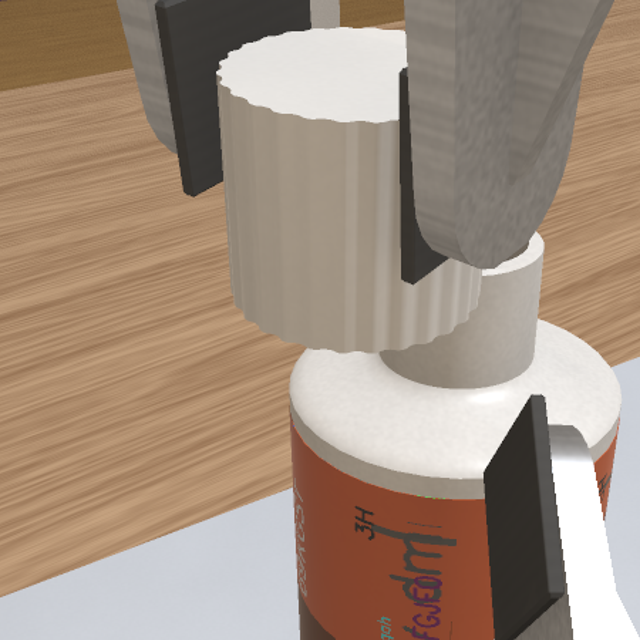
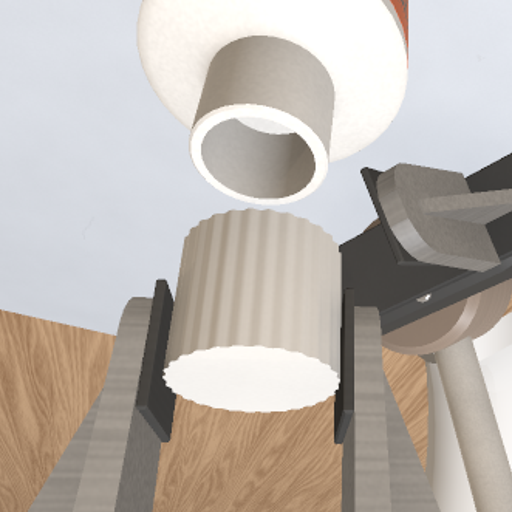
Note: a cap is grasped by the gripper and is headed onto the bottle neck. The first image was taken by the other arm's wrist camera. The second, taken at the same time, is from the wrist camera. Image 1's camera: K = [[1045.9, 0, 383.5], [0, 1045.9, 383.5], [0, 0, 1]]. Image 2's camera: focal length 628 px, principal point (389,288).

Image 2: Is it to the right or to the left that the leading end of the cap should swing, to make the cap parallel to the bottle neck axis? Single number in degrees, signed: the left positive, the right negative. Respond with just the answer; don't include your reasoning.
-3.8

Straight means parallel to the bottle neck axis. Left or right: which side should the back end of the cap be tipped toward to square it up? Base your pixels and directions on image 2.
Left

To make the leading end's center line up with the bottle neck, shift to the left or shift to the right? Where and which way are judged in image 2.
Left

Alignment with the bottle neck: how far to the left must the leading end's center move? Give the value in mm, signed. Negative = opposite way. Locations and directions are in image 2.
3

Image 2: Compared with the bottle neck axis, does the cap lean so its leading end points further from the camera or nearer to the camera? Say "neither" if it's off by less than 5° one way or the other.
neither

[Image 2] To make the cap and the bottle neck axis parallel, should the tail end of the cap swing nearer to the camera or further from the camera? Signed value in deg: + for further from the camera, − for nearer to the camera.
-2.2

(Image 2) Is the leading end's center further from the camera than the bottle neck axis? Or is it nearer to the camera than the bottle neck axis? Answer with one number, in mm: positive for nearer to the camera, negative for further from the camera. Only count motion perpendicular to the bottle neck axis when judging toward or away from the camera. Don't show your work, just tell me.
-21
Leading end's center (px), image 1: (356,284)
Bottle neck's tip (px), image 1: (461,238)
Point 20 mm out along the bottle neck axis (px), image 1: (469,76)
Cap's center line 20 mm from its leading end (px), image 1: (358,107)
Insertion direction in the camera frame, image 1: [-0.01, 0.86, 0.52]
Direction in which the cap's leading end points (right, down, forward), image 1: [-0.03, 0.81, 0.58]
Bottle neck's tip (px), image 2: (258,160)
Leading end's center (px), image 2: (263,256)
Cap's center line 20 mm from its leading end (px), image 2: (255,360)
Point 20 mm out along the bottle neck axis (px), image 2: (238,270)
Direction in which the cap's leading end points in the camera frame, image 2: [-0.04, -0.86, 0.51]
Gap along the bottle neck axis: 2 mm
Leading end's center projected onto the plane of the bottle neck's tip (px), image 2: (265,247)
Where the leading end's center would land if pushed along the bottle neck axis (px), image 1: (356,299)
